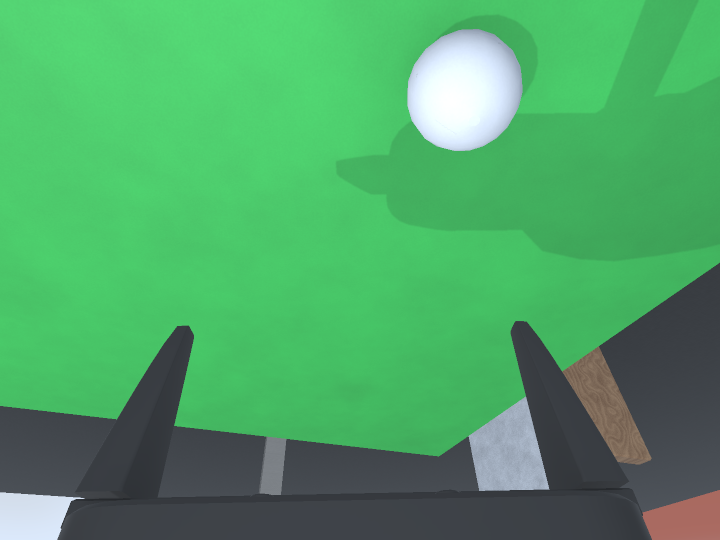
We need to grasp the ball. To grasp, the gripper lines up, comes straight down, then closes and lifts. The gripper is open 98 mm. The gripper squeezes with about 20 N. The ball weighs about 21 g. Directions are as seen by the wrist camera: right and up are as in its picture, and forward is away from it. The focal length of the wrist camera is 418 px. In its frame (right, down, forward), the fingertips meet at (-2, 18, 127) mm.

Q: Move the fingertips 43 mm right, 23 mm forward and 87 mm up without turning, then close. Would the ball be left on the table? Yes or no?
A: No

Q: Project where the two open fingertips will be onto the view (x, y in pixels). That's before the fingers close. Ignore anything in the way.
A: (337, 77) and (608, 76)

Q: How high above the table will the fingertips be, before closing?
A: 20 mm
